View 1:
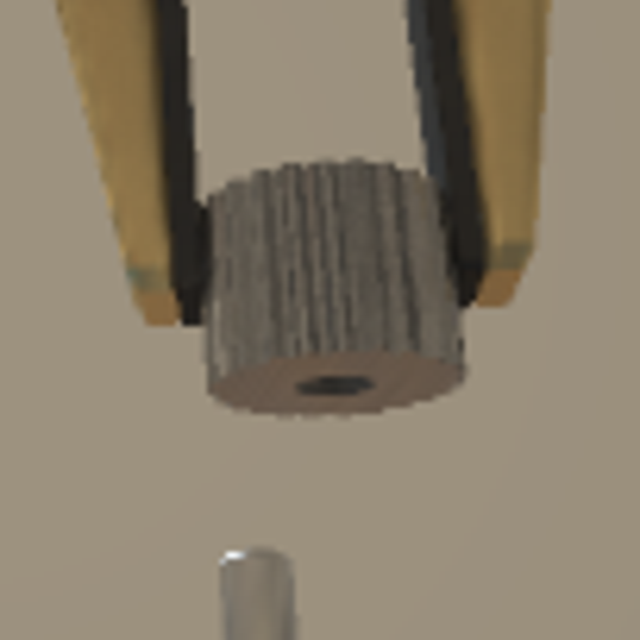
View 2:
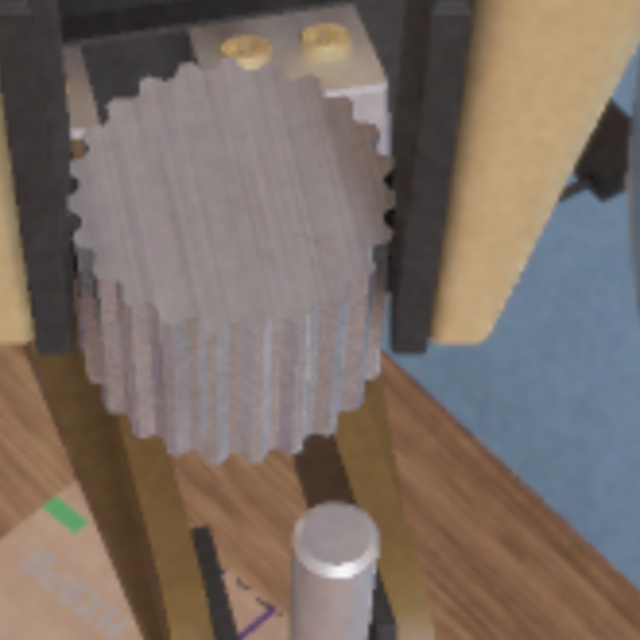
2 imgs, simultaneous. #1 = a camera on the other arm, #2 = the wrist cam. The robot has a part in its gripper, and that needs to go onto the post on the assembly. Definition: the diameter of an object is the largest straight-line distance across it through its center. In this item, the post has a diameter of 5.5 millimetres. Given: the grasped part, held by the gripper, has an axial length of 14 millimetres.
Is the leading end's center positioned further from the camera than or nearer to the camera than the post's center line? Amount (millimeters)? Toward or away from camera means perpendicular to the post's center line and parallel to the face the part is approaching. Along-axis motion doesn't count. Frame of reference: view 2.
8.0 mm further

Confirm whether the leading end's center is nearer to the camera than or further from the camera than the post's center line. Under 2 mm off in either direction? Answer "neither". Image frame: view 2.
Further

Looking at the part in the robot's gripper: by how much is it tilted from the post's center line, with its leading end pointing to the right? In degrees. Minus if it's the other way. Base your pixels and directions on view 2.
0

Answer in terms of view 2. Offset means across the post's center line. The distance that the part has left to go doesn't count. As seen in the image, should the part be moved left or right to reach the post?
Right
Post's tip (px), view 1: (254, 554)
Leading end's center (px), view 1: (335, 386)
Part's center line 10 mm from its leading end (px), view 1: (322, 257)
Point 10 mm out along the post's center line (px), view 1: (245, 425)
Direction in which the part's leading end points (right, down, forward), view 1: [0.00, 0.93, -0.37]
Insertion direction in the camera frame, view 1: [0.00, 0.93, -0.37]
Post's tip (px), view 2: (336, 535)
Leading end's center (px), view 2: (232, 332)
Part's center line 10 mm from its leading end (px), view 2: (232, 235)
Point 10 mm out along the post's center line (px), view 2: (342, 456)
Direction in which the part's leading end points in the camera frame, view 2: [0.00, 0.41, 0.91]
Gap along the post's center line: 10.6 mm
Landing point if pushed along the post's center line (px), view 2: (232, 422)
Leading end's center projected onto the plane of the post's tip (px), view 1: (349, 532)

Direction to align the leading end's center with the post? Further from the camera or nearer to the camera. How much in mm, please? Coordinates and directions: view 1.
8.0 mm further

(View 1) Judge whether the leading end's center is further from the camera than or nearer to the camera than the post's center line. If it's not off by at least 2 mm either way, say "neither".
Nearer
